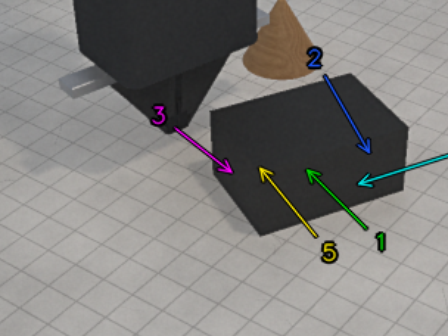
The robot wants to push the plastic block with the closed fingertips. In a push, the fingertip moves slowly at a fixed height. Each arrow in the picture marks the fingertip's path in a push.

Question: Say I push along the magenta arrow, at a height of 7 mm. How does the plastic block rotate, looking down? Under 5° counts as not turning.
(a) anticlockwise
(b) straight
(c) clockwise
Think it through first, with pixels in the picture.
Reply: The push goes from (175, 128) to (231, 172).
In the picture, it goes mostly right.
The center of mass is at (307, 151). Projected to the push's height, it's at (307, 171).
The push's line passes below the center of mass.
Pushing right, below the center of mass, turns it counterclockwise.
Answer: a
